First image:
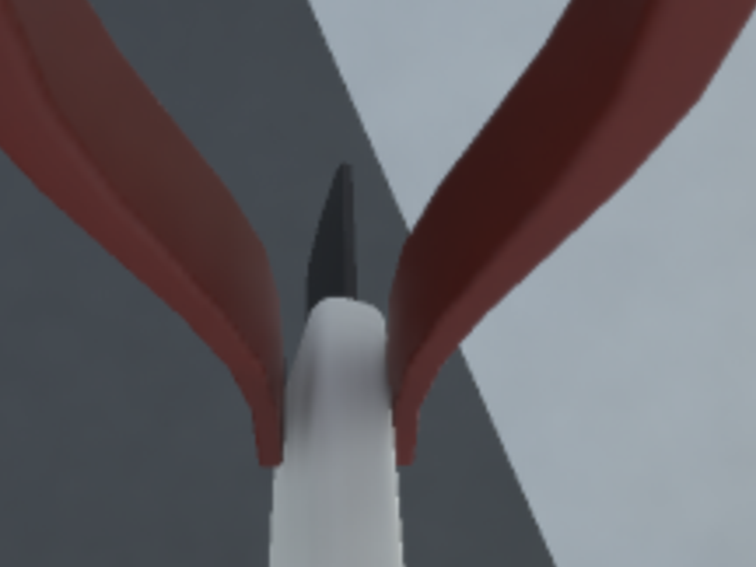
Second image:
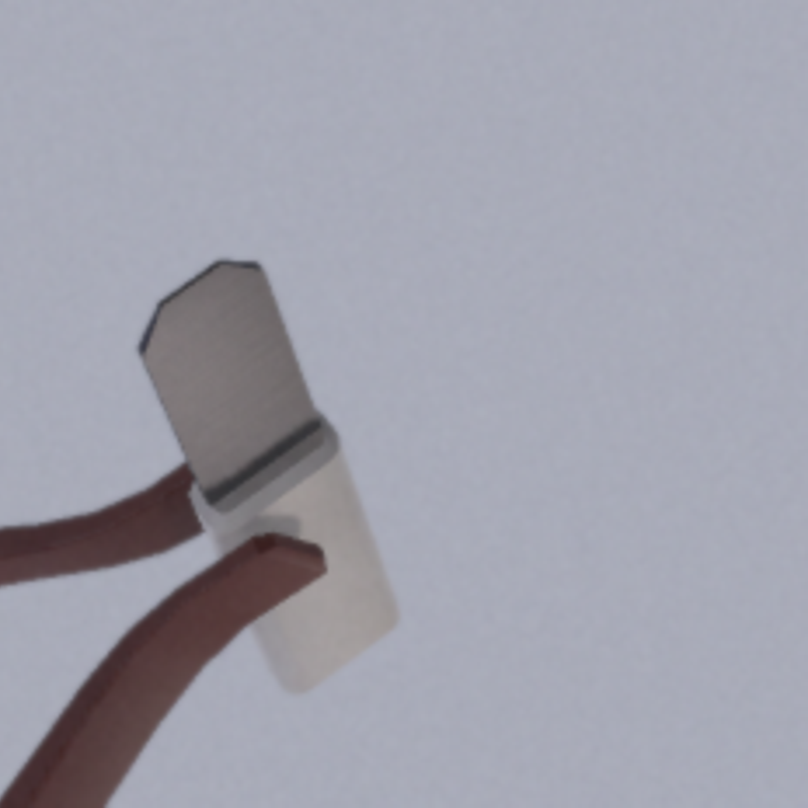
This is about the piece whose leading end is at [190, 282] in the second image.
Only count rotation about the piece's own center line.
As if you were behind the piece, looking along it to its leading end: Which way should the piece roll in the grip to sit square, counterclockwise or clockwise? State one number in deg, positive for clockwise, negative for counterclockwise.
-18
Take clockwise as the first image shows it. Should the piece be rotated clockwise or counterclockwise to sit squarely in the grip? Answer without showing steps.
Counterclockwise
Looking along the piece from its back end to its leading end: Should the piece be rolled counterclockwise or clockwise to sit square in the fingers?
Counterclockwise
